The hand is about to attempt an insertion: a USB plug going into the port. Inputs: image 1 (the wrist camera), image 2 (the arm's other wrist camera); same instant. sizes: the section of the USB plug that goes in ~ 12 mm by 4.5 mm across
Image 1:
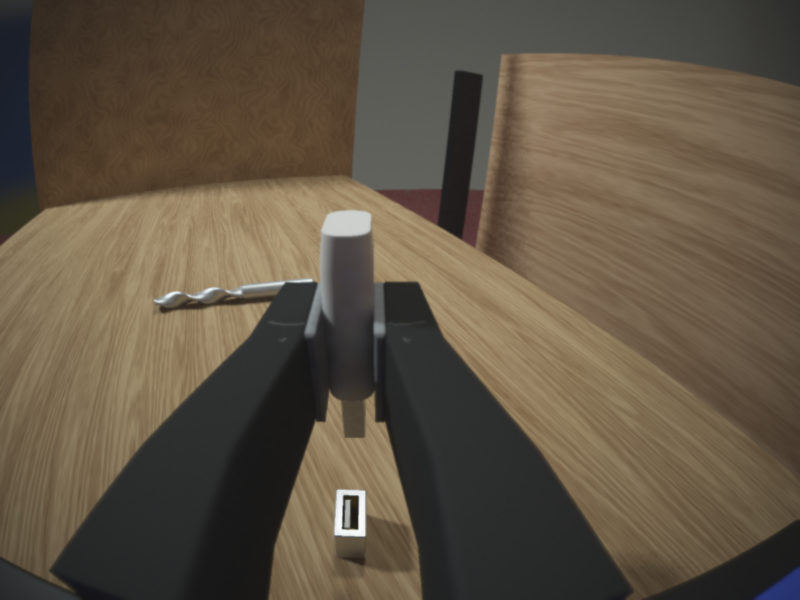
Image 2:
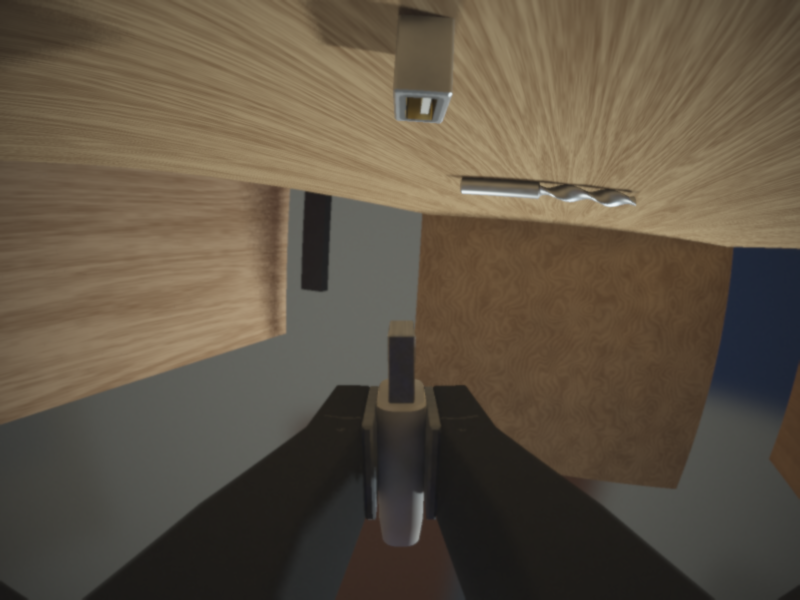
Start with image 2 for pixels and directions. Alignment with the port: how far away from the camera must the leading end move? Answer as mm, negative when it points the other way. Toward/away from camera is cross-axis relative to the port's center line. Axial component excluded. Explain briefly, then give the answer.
Image 2: leading end at (401, 327), port at (420, 109)
Image 1: leading end at (355, 418), port at (350, 512)
Let g be the gap along the axis, d the offset away from image 2's camera, and s the offset to the right in image 2
s ≈ -1.0 mm
In image 2 it looks 36.3 mm out along the axis: 0.95 g + 0.31 d = 36.3
In image 1 it looks 20.8 mm out along the axis: 0.52 g + 0.85 d + 0.01 s = 20.8
Solving: g = 37.8 mm, d = 1.4 mm
Answer: -1.4

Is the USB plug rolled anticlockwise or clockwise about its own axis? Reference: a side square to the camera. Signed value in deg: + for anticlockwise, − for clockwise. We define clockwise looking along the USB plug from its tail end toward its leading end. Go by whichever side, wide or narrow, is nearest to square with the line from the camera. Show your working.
Across its leading end, its midline runs from (388, 326) to (414, 327)
Square to the camera, that would run from (388, 326) to (414, 327)
So it's rolled about 0°
Answer: 0

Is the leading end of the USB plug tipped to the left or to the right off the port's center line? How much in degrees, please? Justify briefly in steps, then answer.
Leading end at (401, 327)
30 mm back along its center line: (401, 473)
If it were straight, that would be at (392, 471)
The difference has a component of 8.8 px to the right
At about 5.02 px/mm, that's 8.8 / 5.02 = 1.8 mm
Its tail end leans asin(1.8 / 30) = 3° that way, so its leading end points to the left
Answer: Left, 3°

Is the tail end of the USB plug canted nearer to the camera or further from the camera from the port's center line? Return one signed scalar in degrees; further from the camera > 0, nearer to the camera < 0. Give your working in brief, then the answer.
If it were straight, the USB plug would be seen about 103° from end-on
It's seen about 102° from end-on
Its tail end leans 103 - 102 = 1° nearer to the camera, so its leading end points further from the camera
Answer: -1
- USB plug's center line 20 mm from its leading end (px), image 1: (351, 344)
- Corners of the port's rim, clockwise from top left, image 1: (342, 494), (359, 495), (359, 530), (341, 530)
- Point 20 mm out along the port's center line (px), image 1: (350, 471)
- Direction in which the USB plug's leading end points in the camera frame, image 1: [-0.03, 0.87, 0.49]
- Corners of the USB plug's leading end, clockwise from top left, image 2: (389, 320), (413, 320), (415, 335), (387, 334)
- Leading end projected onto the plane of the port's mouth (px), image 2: (414, 110)
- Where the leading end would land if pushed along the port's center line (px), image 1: (354, 509)
